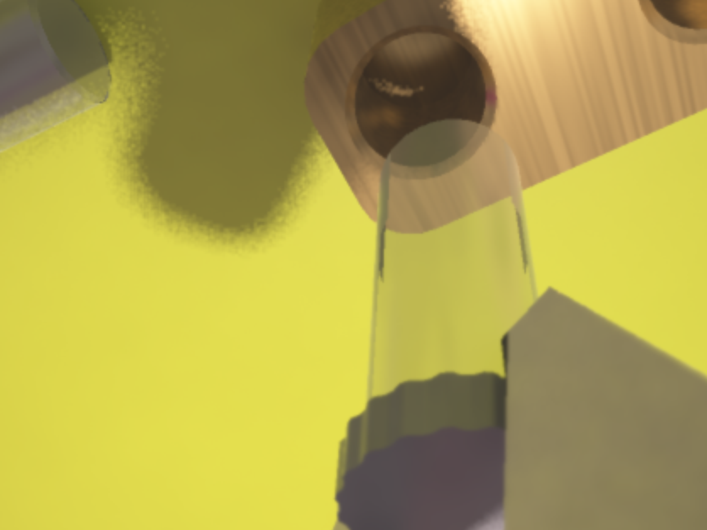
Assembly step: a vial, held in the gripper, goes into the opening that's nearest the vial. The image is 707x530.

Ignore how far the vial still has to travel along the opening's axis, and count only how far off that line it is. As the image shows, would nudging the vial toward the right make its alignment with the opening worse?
Yes
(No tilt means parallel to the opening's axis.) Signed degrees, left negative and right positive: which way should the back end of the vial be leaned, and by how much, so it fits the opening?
+2°
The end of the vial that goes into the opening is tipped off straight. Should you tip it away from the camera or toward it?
away
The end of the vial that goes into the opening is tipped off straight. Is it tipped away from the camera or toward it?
toward
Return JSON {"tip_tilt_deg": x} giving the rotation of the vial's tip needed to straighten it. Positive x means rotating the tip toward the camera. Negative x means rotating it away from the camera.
{"tip_tilt_deg": -3}
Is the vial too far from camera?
Yes
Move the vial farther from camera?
No
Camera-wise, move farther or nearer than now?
Nearer
